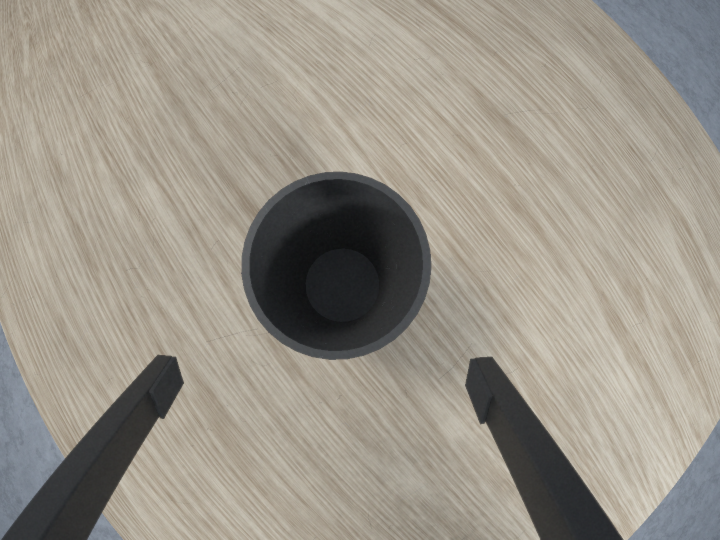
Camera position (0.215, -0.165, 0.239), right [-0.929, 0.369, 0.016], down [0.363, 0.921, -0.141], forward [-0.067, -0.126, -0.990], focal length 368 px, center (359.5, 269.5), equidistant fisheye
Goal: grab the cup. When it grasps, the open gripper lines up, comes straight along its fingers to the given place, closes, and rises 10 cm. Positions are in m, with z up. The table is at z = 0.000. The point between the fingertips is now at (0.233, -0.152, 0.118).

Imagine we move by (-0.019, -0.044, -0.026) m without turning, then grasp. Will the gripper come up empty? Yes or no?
No

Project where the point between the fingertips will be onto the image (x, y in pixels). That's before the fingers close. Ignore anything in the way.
(330, 248)

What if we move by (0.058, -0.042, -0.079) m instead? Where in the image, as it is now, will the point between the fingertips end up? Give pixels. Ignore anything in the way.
(212, 320)

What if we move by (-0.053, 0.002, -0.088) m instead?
(421, 322)

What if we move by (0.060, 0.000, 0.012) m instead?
(154, 434)

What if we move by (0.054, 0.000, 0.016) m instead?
(161, 433)

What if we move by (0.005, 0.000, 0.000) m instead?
(303, 381)

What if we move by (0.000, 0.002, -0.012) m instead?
(324, 377)

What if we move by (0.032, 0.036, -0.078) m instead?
(304, 434)

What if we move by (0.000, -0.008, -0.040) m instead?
(320, 346)
